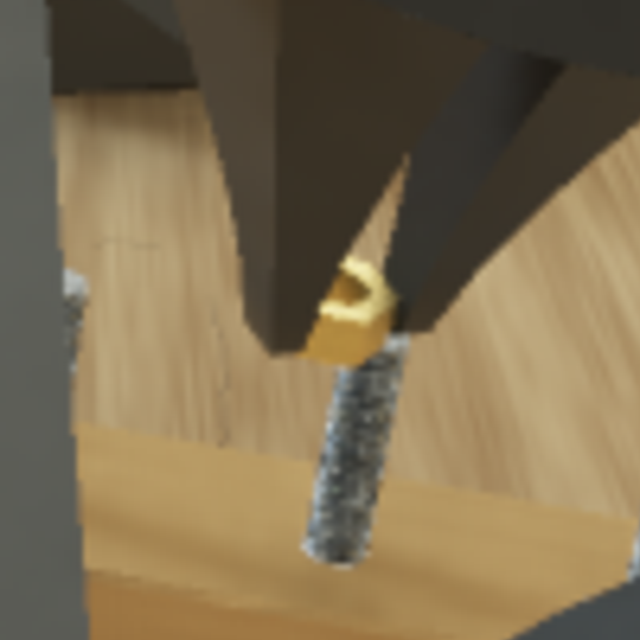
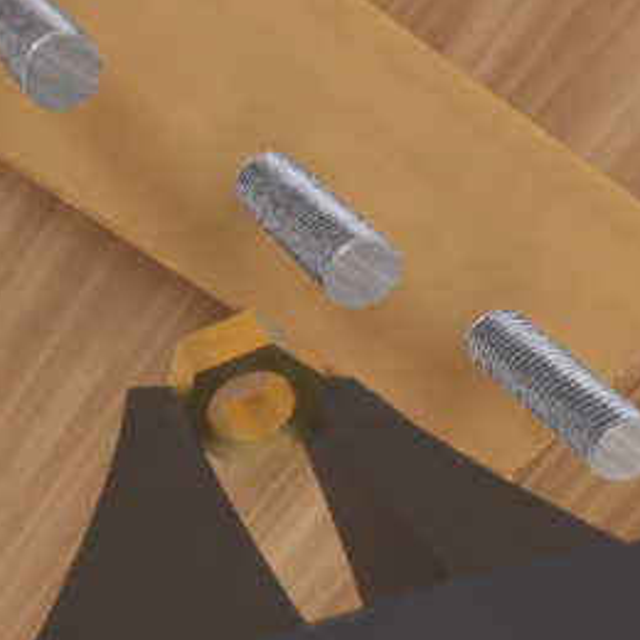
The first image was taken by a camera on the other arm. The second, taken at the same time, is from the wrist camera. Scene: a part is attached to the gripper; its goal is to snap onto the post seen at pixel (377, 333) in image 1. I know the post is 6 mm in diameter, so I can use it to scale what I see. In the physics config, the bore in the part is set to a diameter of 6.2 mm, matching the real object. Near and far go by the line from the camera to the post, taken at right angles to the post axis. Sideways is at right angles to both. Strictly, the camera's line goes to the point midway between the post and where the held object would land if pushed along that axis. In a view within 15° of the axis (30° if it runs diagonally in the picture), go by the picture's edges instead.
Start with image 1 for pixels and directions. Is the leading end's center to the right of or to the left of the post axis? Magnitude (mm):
Left, 4.8 mm

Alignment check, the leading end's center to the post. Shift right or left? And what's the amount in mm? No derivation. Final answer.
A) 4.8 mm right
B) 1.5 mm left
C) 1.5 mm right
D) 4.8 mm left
A

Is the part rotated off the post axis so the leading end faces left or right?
Left

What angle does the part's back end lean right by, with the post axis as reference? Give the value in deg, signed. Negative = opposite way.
4

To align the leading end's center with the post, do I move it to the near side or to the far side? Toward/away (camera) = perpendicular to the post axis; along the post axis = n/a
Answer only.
Far side

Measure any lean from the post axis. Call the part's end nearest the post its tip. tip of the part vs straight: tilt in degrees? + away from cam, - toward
+5°

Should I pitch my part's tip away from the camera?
No.
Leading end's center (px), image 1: (321, 333)
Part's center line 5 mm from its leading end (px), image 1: (334, 286)
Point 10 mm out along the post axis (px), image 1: (396, 235)
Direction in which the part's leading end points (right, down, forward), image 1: [-0.14, 0.86, 0.49]
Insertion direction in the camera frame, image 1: [-0.09, 0.91, 0.40]
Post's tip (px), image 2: (364, 274)
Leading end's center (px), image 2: (231, 370)
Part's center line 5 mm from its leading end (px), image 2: (251, 406)
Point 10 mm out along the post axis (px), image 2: (418, 326)
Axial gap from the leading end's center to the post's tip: 4.5 mm
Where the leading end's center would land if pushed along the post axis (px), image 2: (214, 345)
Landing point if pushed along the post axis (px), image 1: (313, 378)

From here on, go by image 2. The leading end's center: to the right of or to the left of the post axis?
Left

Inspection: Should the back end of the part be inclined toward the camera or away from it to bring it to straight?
The back end should be inclined 5° toward the camera.
